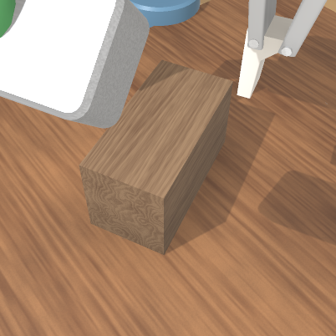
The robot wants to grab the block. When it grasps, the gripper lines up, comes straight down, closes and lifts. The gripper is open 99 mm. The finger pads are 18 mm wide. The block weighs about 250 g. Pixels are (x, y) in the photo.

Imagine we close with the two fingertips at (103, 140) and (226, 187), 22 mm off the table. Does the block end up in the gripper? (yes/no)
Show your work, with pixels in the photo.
Way in: clear.
The fingers overlap it by 42 mm from their tips.
Width at the pads: 56 mm
Once gripped, the pads press on it head-on.
Weight: about 250 g
Center of mass: (162, 151), 3 mm horizontally from the middle of where it's gripped
The pads can hold that.
Answer: yes
